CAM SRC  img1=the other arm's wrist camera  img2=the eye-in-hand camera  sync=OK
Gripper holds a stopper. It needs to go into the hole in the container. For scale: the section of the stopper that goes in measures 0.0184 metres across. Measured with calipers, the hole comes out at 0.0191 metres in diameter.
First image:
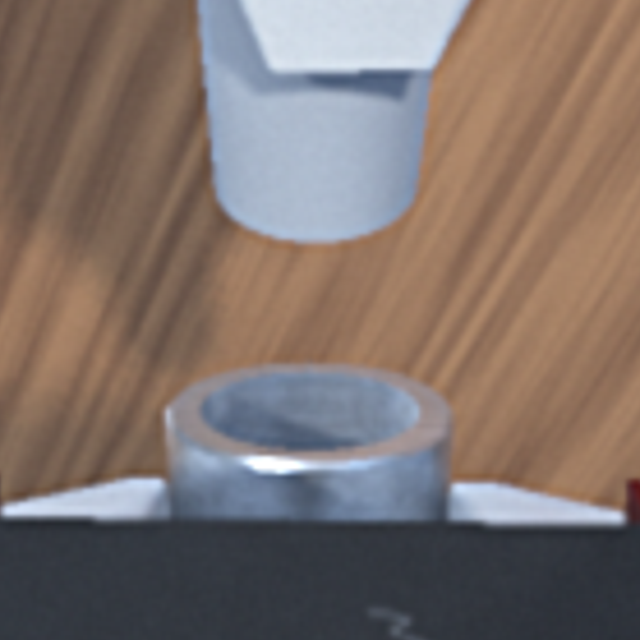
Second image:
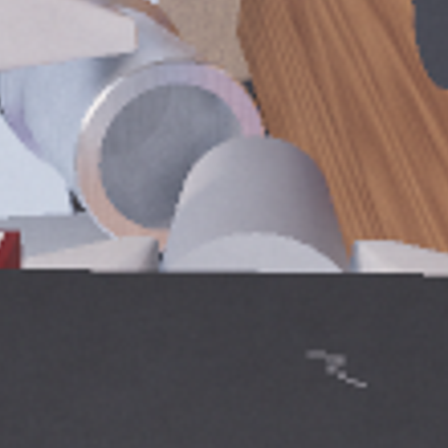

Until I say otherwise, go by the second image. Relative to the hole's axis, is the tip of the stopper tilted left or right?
Right
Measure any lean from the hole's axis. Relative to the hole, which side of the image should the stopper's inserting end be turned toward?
Left
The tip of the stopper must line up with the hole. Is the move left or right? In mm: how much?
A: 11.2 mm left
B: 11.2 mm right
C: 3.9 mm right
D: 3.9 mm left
D
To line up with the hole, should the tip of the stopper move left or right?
Left
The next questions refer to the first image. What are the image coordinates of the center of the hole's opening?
(309, 408)
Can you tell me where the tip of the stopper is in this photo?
(315, 182)
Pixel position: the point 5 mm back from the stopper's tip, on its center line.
(316, 130)
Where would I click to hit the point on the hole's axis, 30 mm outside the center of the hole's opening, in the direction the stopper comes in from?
(313, 52)
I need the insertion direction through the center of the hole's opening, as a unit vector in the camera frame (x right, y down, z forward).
[0.02, 0.91, 0.42]
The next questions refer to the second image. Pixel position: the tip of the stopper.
(255, 207)
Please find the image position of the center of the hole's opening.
(173, 158)
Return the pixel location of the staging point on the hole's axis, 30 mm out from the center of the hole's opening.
(258, 244)
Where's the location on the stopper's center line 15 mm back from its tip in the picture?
(255, 259)
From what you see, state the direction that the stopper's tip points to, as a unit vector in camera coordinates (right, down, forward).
[0.04, -0.41, 0.91]
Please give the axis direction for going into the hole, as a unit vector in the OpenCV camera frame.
[-0.32, -0.38, 0.87]
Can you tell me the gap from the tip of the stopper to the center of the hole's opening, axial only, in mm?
18.9 mm
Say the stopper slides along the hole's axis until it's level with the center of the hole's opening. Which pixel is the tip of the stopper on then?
(202, 158)
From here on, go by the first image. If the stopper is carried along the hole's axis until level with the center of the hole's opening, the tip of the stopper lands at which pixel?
(313, 393)
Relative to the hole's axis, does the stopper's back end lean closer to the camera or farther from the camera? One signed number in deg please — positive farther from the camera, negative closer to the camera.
-20.9
